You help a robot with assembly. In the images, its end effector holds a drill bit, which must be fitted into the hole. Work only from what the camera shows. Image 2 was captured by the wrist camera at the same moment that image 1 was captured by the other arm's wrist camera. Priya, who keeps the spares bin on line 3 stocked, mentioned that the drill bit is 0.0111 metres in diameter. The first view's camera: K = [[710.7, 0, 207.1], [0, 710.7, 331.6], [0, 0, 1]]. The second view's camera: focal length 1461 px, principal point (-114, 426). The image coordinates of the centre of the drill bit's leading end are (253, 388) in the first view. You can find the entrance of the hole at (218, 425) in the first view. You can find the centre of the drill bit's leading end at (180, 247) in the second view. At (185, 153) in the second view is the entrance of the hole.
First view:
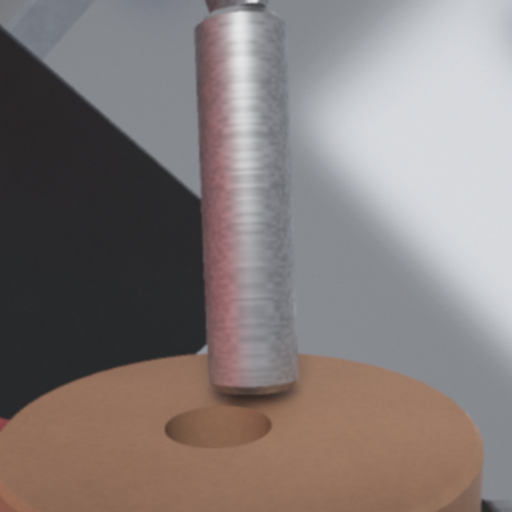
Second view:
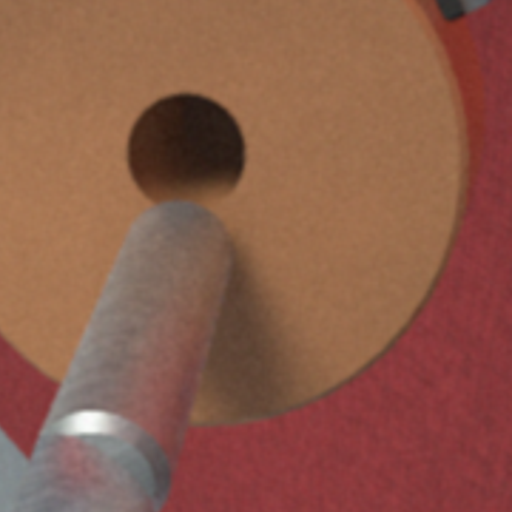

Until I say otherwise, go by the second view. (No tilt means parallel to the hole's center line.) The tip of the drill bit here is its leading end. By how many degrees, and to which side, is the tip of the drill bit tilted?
6° to the left

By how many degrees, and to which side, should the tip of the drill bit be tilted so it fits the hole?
6° to the right

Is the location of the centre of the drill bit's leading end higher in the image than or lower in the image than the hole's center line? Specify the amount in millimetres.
Lower, 9.4 mm

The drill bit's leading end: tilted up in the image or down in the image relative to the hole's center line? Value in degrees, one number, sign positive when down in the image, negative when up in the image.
-9

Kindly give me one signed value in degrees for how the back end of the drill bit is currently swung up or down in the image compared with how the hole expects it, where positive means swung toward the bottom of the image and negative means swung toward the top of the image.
+9°
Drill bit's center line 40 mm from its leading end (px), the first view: (241, 60)
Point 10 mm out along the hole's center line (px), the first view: (214, 341)
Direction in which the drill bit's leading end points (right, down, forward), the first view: [0.04, 1.00, 0.07]
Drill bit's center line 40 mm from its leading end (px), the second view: (109, 448)
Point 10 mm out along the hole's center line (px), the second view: (161, 173)
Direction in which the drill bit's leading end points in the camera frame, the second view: [0.31, -0.51, 0.80]
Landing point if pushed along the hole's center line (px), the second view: (183, 244)
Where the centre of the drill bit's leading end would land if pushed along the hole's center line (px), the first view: (254, 398)
